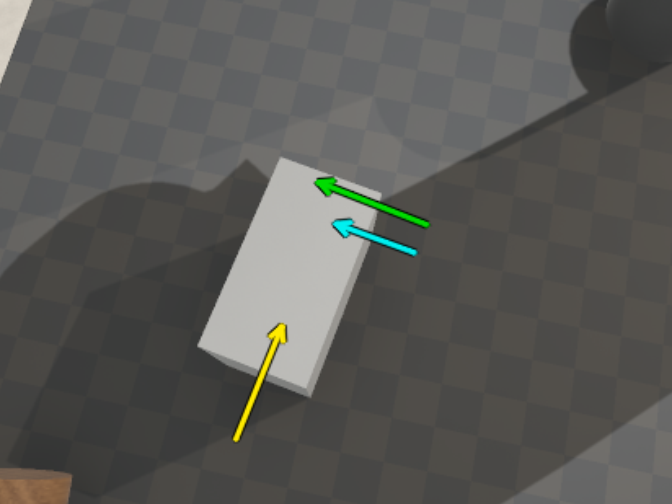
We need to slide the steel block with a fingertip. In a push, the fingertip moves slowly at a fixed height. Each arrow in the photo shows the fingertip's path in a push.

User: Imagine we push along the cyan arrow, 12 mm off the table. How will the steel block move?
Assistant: It slides, and turns counterclockwise by about 35° (seen from above).
